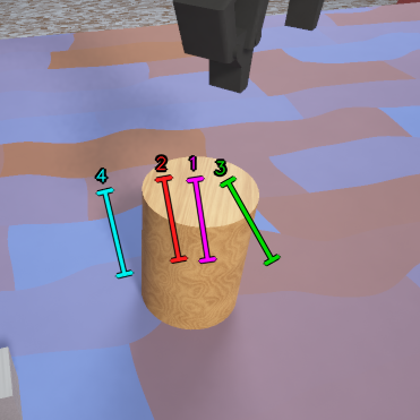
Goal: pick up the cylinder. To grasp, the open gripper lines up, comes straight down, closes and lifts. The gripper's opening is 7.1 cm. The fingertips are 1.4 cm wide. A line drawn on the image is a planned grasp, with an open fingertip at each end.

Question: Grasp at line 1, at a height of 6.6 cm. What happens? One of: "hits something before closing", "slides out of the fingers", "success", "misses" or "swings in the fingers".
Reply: success
